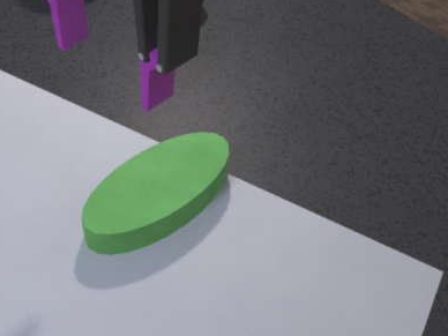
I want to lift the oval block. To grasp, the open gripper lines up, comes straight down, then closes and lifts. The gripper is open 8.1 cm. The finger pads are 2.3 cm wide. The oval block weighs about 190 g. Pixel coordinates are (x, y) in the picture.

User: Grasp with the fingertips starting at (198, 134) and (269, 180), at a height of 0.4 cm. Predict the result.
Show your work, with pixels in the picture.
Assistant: Way in: clear.
The fingers overlap it by 2.4 cm from their tips.
They only catch its edge, so the first finger pushes it aside.
Answer: A finger catches its edge, and pushes it aside.
